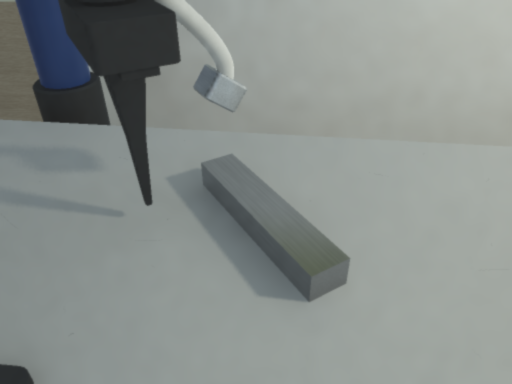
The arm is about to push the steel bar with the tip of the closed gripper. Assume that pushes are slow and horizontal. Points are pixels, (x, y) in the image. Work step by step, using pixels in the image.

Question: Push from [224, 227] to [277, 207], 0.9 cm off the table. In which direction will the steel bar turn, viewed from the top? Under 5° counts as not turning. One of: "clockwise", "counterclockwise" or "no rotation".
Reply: Center of mass: [263, 215]
Looking along the push, its line passes 0.7 cm left of the center of mass.
Pushing on the left turns it clockwise.
Answer: clockwise
